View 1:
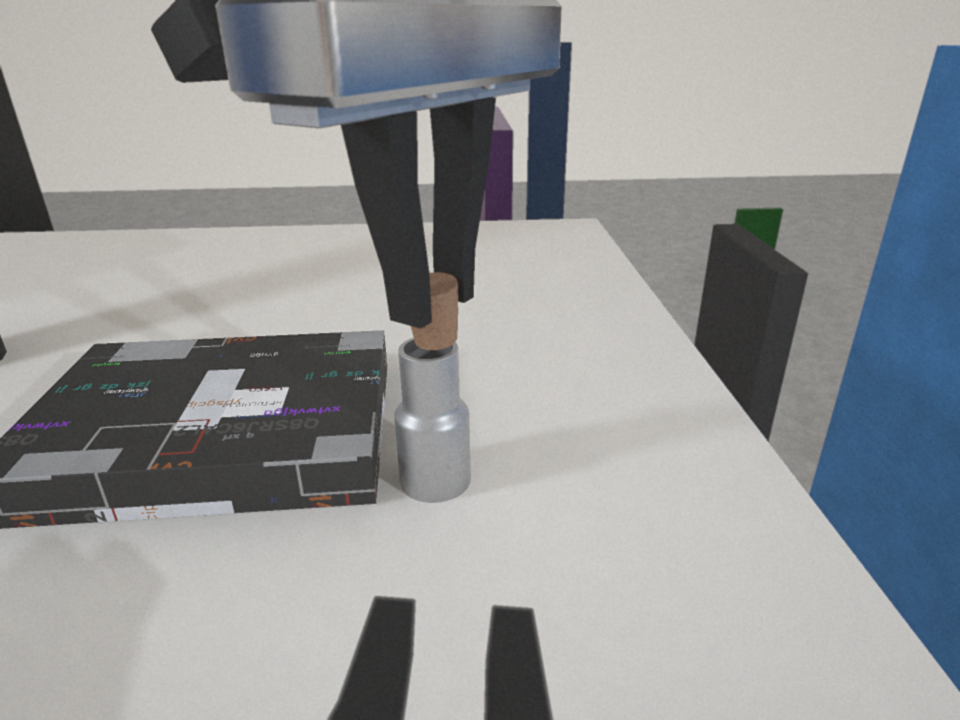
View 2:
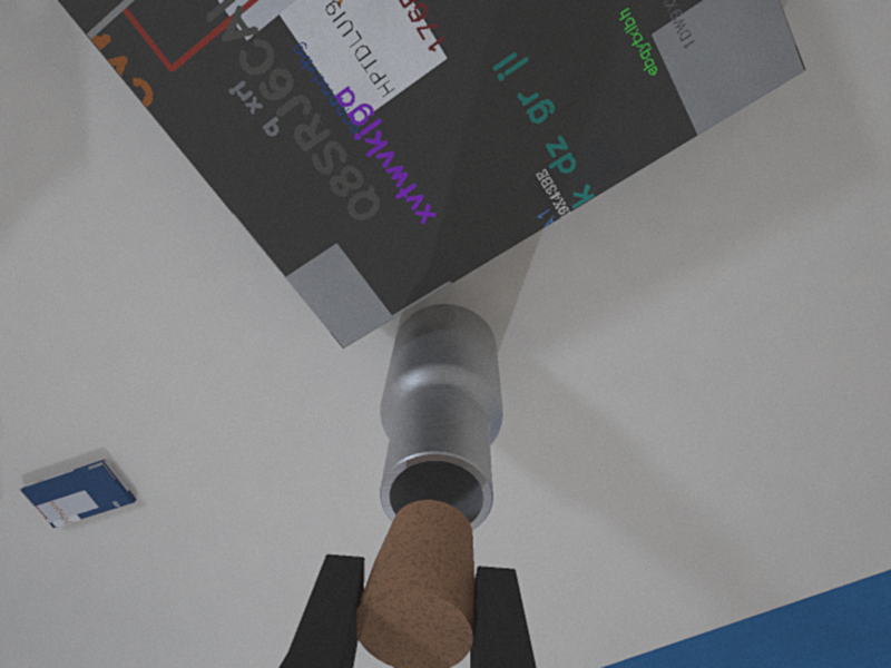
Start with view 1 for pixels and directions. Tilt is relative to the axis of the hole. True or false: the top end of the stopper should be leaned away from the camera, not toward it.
True

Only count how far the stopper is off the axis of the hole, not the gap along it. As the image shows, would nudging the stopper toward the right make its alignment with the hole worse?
Yes

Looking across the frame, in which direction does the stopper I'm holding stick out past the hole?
To the right.

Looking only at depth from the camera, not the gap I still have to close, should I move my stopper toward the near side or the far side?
Toward the far side.

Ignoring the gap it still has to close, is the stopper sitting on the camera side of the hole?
Yes

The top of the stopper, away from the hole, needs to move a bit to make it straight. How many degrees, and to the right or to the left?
4° to the right

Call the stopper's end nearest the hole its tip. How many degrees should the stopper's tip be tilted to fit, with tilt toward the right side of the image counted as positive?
-4°
